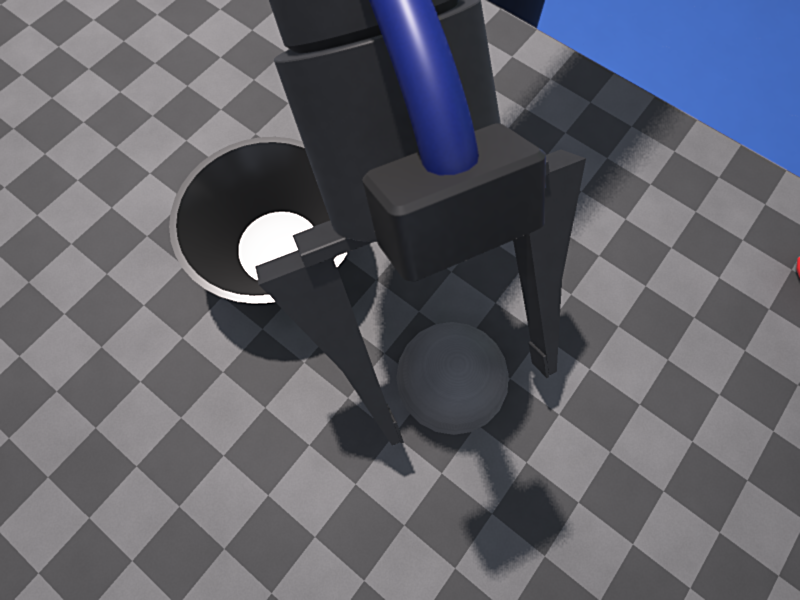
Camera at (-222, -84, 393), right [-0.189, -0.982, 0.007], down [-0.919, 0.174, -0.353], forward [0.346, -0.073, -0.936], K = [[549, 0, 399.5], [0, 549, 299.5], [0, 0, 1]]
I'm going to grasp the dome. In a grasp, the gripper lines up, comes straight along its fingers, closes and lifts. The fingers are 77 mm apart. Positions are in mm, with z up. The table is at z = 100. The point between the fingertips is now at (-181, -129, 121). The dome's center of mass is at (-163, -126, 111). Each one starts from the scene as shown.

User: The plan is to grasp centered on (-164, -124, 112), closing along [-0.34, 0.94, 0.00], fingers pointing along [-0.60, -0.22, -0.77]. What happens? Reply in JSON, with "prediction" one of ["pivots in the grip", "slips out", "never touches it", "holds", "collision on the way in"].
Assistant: {"prediction": "holds"}

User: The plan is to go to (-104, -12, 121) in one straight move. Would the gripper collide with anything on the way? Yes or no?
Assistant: Yes

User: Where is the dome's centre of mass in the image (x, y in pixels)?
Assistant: (454, 372)

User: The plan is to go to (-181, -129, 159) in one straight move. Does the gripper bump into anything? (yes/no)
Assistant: no

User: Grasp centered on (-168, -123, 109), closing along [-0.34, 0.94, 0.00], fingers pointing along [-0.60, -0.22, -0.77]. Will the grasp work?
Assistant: Yes

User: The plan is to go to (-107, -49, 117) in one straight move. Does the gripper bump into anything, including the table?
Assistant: Yes

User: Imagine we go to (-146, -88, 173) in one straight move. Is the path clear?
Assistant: Yes

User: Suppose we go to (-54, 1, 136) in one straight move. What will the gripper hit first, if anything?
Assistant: The bowl
